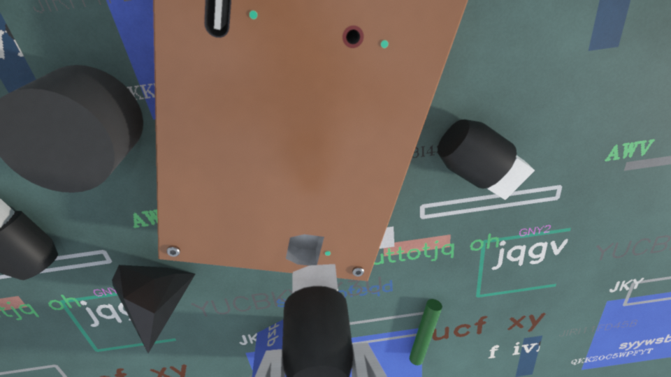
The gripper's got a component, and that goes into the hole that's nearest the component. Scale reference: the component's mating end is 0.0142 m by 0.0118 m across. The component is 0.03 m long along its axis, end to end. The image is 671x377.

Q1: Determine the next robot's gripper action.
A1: Twist the component 13 deg clockwise, as seen from its tail end. Shift the component 3.1 mm left and 13.3 mm to the far side. Then guide it straight in.
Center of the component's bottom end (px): (314, 282)
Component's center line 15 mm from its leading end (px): (316, 326)
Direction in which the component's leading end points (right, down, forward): [-0.08, -0.56, 0.83]
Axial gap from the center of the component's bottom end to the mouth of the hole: 29.9 mm
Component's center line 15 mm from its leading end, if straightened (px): (316, 325)
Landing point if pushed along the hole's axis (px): (312, 220)
